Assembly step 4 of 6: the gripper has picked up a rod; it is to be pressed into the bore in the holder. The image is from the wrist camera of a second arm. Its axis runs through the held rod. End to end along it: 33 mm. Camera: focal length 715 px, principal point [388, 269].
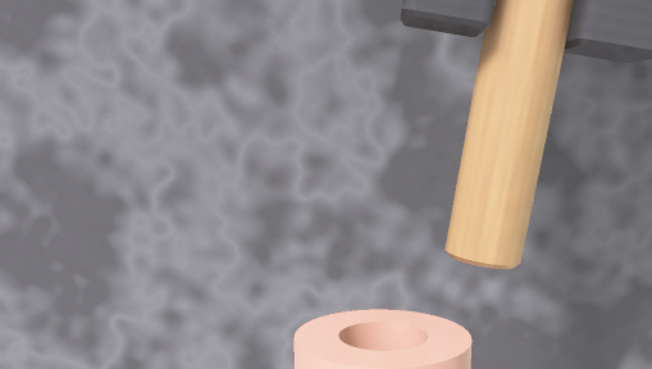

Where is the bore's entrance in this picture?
[383, 335]

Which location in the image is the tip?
[481, 260]

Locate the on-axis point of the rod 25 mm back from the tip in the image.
[528, 17]

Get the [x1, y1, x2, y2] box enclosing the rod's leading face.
[449, 252, 514, 269]

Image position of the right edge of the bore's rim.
[427, 337]

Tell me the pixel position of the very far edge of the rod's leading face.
[479, 254]

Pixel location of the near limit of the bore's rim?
[379, 350]

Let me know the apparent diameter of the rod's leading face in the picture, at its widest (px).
66 px

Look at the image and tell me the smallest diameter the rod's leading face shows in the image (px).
12 px

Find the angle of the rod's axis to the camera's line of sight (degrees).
79.3 degrees

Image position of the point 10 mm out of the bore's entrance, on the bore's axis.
[384, 238]

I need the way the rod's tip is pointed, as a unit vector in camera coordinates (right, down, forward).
[-0.16, 0.96, 0.22]

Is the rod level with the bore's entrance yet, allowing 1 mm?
No

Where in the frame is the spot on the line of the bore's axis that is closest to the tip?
[384, 271]

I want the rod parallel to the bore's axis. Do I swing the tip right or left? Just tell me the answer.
Right

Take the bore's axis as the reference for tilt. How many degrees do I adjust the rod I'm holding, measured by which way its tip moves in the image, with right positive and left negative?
7.9°

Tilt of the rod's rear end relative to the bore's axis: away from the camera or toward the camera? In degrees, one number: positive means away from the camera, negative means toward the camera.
1.4

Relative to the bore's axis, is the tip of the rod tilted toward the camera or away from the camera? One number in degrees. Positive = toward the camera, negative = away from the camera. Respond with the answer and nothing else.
1.4

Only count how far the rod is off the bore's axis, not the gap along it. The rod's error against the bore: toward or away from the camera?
Away

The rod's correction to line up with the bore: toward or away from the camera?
Toward

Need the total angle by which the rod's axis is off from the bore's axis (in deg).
8.0 degrees
